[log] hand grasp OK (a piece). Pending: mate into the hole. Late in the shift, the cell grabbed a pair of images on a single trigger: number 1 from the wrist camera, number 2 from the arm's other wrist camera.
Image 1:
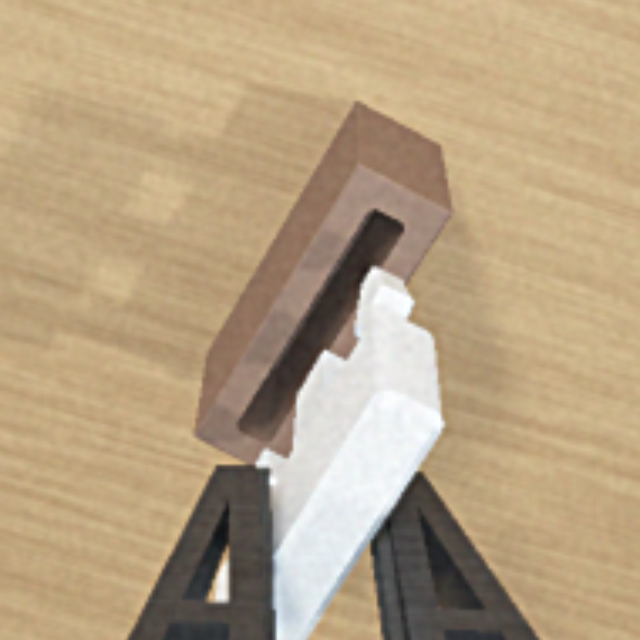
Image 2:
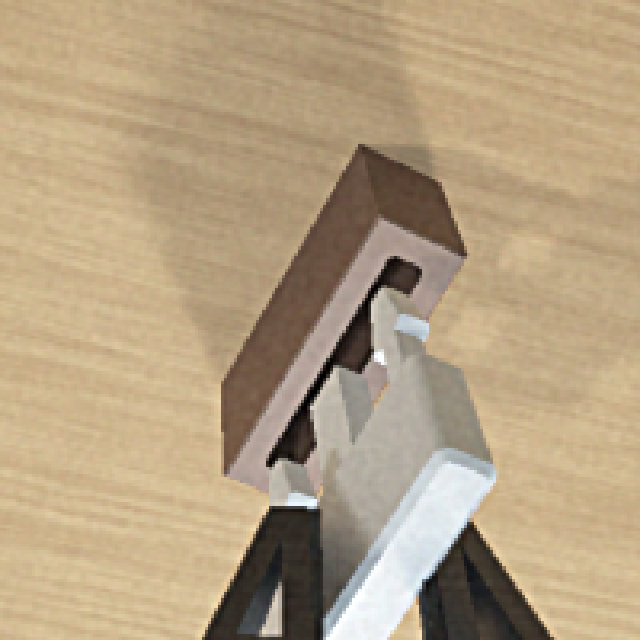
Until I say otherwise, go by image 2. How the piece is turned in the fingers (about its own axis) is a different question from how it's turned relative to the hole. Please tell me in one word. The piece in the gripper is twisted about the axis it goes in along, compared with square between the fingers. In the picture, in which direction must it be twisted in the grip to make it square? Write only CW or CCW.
CCW
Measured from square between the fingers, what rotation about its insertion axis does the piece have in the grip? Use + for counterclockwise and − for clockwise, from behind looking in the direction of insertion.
-25°
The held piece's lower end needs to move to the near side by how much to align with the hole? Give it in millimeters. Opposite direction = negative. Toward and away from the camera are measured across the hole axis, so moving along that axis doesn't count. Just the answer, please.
-2.3
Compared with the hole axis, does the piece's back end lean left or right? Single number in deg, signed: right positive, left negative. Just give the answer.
1
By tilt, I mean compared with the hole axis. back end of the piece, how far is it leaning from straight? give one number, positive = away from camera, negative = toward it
+2°
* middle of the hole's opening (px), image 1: (317, 330)
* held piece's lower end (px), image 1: (326, 378)
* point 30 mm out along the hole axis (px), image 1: (314, 451)
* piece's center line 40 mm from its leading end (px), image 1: (317, 554)
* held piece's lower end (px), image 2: (338, 390)
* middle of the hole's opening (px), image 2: (341, 370)
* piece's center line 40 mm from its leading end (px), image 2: (377, 595)
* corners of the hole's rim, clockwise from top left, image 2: (391, 253), (426, 269), (295, 479), (262, 465)
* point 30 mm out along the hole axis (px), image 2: (364, 498)
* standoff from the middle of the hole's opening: 8.8 mm
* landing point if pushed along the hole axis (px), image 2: (332, 356)
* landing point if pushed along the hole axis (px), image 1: (327, 346)
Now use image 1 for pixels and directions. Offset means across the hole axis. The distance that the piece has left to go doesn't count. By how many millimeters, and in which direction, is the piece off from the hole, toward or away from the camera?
2.2 mm away from the camera
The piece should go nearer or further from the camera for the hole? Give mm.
Nearer, 2.2 mm.
